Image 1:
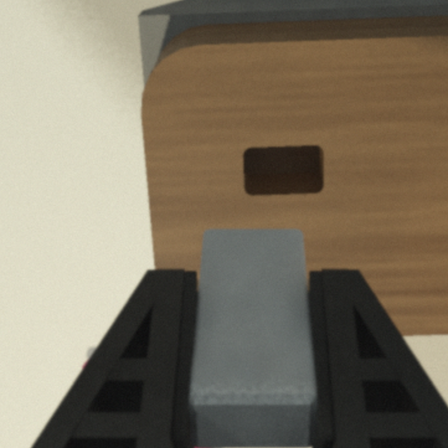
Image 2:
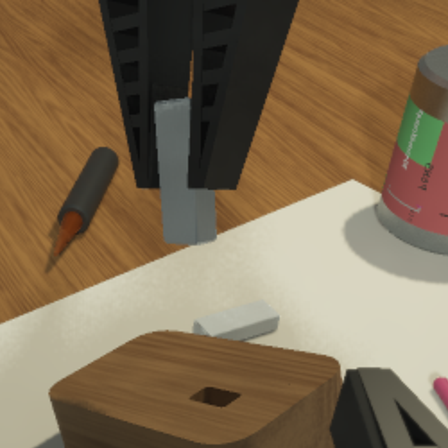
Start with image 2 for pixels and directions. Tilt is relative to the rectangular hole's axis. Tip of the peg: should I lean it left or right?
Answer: Right.
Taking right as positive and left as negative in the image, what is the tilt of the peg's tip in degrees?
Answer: -8°
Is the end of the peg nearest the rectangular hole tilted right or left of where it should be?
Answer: left
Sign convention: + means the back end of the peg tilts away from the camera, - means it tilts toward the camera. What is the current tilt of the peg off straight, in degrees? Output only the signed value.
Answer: +7
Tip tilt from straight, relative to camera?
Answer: 7° toward the camera.
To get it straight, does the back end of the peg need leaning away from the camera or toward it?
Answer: Toward the camera
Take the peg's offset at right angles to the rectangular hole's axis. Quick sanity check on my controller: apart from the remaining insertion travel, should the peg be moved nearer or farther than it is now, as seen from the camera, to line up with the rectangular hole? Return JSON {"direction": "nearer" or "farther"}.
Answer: {"direction": "farther"}
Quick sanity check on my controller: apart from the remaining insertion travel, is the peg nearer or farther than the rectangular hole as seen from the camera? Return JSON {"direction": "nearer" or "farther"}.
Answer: {"direction": "nearer"}
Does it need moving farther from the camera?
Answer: Yes.
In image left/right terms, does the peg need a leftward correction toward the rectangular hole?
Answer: Yes
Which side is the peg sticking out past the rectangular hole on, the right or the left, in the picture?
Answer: right
